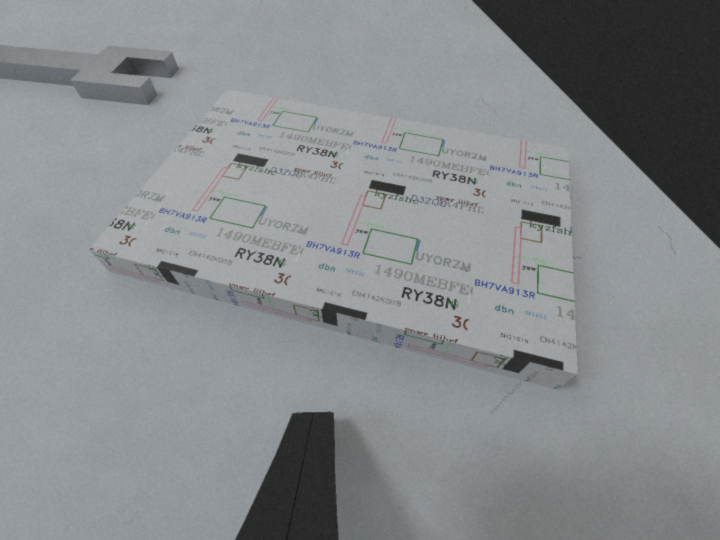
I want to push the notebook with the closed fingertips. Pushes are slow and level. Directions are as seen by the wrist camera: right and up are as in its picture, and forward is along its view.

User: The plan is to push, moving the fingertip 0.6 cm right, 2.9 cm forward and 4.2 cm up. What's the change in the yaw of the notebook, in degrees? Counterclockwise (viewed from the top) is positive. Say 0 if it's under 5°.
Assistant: 0

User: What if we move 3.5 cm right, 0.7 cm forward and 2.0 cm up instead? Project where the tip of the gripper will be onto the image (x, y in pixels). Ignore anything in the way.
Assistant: (450, 337)
